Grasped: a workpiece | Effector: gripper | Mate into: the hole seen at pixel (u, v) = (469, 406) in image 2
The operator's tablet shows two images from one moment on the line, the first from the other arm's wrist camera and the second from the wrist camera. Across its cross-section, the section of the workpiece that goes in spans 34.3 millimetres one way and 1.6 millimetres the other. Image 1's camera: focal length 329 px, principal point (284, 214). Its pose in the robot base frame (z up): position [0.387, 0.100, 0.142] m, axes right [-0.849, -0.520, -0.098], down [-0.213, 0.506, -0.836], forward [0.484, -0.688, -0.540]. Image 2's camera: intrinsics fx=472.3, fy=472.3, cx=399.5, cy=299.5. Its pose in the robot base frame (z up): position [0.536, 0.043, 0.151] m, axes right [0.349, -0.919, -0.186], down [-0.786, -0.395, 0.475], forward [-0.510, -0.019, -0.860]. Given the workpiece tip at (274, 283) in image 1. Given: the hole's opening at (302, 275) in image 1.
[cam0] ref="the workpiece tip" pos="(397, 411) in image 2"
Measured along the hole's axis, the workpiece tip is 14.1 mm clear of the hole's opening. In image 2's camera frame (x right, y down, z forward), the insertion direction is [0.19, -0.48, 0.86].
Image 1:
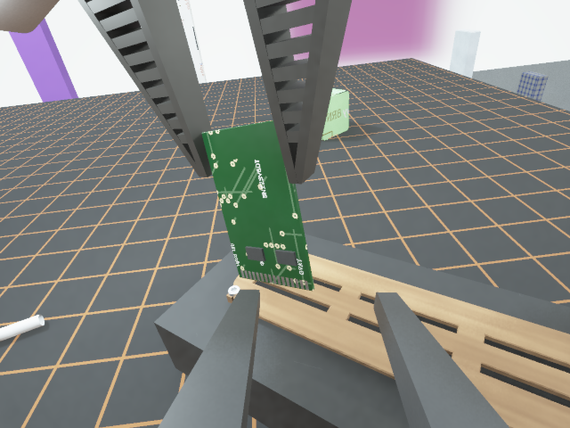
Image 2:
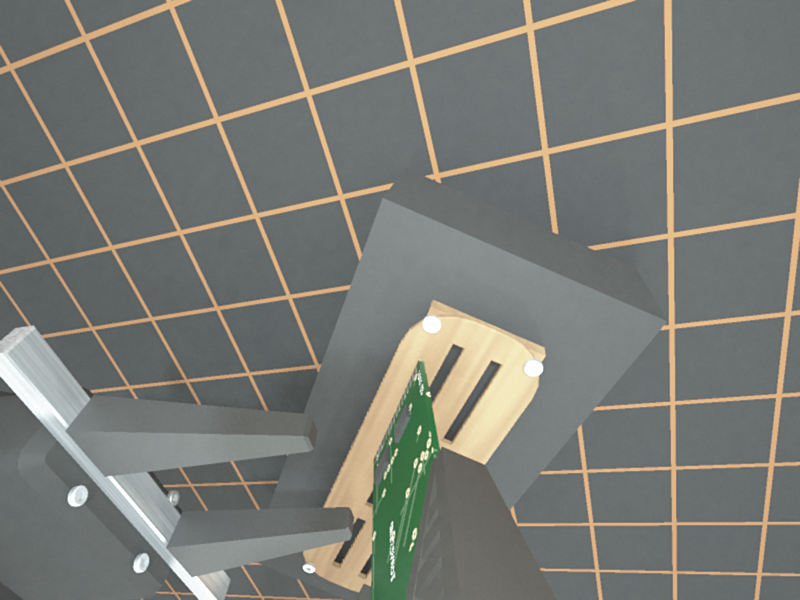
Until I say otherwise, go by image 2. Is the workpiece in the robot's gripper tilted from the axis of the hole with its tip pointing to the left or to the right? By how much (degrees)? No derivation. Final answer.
left, 12 degrees

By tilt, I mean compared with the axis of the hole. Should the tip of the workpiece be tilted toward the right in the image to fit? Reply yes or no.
yes

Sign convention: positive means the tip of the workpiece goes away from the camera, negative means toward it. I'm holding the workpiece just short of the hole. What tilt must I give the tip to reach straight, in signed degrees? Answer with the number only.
-9

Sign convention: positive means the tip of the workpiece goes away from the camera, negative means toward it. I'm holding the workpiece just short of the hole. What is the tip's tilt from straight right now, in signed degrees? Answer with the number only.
9

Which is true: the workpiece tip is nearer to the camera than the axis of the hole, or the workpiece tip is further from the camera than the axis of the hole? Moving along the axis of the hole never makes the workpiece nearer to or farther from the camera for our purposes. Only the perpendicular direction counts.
nearer

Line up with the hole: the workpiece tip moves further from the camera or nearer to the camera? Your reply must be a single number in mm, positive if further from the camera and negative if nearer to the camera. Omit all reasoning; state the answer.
5.2

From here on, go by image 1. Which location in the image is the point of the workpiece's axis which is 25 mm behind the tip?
(260, 222)

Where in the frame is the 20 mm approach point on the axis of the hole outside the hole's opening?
(299, 240)

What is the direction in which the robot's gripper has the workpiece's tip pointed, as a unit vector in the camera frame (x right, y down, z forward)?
[0.19, 0.93, 0.31]

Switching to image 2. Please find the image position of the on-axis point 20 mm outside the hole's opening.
(465, 456)

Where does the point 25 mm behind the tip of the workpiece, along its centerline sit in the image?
(401, 475)

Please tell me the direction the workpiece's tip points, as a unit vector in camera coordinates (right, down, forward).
[-0.04, -0.36, 0.93]

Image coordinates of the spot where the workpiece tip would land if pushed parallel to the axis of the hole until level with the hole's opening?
(406, 379)

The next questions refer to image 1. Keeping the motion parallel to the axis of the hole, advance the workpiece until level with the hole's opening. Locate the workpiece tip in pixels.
(278, 308)
